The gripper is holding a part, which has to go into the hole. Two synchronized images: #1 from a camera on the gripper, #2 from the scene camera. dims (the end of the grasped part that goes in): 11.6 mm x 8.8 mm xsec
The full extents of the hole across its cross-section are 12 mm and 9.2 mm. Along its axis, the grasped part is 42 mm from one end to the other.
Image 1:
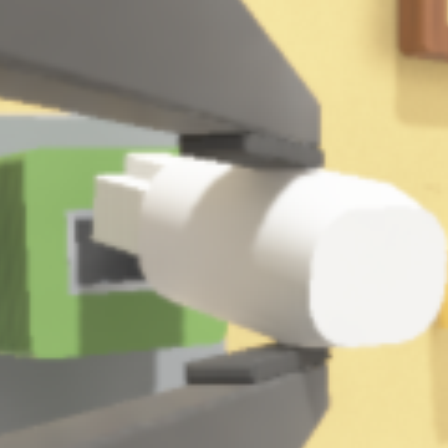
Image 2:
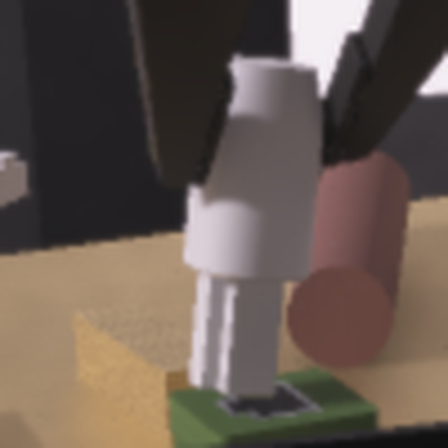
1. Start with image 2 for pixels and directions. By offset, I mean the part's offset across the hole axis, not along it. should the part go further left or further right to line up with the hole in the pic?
further right
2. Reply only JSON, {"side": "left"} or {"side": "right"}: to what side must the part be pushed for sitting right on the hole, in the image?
{"side": "right"}
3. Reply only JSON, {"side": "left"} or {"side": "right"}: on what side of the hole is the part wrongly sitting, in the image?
{"side": "left"}
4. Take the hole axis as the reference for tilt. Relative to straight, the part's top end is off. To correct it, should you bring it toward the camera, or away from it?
toward
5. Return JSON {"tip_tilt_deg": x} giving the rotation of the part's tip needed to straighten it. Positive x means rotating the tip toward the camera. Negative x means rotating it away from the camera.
{"tip_tilt_deg": -7}
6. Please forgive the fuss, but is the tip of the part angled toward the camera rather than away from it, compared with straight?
Yes
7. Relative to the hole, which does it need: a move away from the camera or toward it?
away
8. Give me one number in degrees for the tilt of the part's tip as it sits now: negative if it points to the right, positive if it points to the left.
+9°
